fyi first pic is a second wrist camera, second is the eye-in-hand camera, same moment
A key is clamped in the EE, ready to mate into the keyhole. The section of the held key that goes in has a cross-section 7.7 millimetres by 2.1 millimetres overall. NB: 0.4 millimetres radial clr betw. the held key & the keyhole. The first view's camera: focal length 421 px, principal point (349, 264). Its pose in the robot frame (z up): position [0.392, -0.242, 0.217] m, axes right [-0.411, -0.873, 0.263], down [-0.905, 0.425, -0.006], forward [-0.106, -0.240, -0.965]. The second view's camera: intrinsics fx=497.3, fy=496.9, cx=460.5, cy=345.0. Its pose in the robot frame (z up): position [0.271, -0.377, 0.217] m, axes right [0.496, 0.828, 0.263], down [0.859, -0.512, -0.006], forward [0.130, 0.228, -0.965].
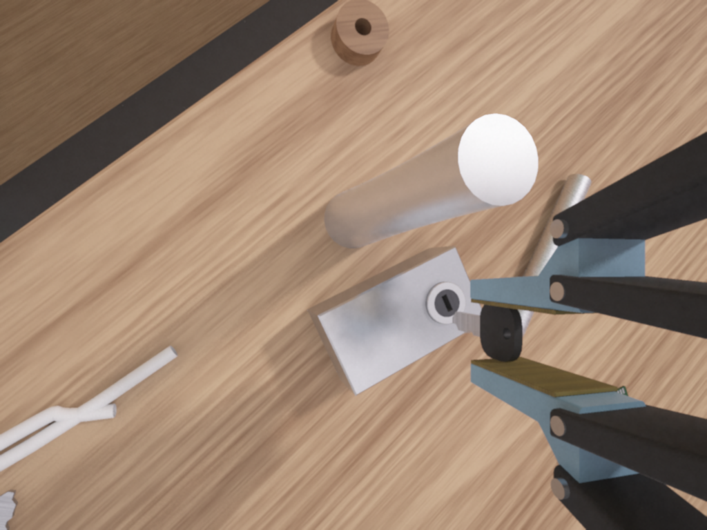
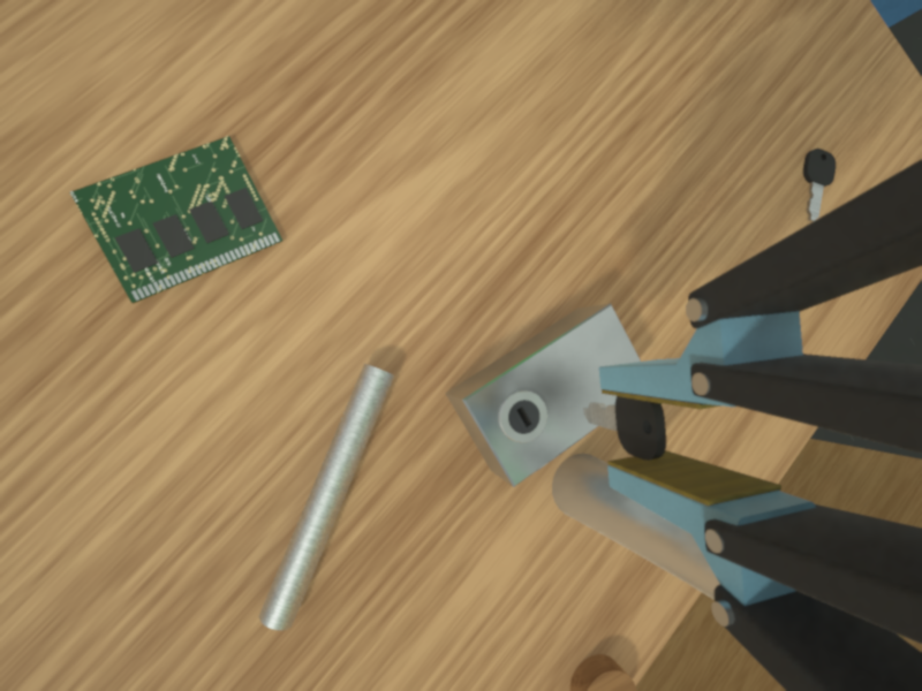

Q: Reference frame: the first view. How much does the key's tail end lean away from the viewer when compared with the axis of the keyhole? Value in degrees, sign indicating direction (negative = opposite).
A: 0
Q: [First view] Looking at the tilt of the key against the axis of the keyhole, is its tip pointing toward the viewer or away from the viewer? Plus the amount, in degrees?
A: 0°
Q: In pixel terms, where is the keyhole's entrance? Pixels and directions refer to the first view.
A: (447, 303)
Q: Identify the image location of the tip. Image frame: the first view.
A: (454, 320)
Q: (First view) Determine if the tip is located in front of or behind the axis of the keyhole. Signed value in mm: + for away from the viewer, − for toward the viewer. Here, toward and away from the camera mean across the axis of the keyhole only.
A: -10.8
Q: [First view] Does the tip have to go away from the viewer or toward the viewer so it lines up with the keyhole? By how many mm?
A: 10.8 mm away
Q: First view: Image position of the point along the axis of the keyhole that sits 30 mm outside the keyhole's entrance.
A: (482, 309)
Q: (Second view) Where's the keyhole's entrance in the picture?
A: (524, 416)
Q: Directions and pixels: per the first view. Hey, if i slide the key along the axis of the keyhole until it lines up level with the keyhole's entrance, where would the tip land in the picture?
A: (424, 313)
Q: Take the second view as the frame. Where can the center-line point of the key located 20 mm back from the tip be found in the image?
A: (618, 418)
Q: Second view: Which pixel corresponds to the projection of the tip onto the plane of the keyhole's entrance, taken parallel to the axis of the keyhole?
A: (550, 402)
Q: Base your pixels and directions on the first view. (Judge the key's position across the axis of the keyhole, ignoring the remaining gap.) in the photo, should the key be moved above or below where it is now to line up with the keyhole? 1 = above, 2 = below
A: 1
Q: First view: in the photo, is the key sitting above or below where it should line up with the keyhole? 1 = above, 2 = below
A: 2
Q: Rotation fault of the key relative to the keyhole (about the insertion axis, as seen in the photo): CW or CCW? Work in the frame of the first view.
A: CW
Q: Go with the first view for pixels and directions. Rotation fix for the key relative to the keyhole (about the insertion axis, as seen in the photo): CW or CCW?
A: CCW
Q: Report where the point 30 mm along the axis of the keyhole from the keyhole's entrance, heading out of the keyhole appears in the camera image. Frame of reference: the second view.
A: (558, 428)
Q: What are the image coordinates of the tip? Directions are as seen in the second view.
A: (586, 410)
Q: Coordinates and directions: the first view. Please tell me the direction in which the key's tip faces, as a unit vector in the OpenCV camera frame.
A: [-0.27, 0.01, 0.96]
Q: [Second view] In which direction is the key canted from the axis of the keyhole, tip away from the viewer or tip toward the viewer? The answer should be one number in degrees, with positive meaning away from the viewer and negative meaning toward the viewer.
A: 0
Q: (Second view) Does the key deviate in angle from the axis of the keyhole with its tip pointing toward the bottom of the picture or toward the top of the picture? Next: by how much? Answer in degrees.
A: 0°
